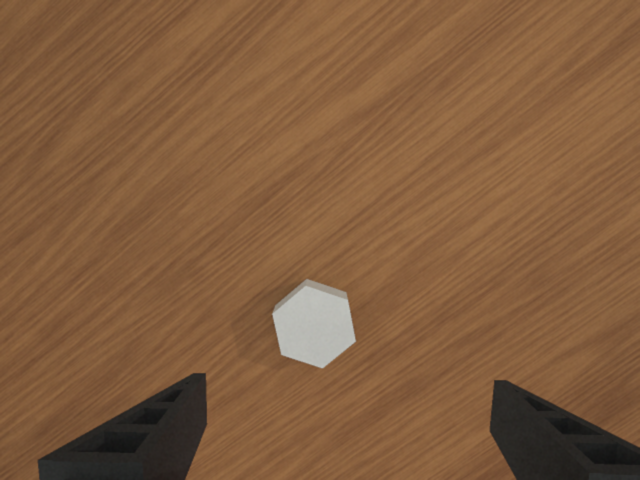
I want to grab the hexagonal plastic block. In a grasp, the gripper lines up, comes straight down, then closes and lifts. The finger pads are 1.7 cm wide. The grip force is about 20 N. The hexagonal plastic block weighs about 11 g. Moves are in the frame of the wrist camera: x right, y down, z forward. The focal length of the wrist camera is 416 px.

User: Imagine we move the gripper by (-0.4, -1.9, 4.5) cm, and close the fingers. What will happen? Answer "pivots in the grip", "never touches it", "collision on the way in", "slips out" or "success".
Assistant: never touches it

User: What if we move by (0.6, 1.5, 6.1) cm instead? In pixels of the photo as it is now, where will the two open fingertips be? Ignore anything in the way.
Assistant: (255, 381) and (449, 385)

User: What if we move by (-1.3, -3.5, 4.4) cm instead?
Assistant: (203, 276) and (416, 281)

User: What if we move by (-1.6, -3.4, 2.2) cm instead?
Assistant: (179, 283) and (423, 288)

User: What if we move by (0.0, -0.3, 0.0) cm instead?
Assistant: (206, 390) and (491, 397)
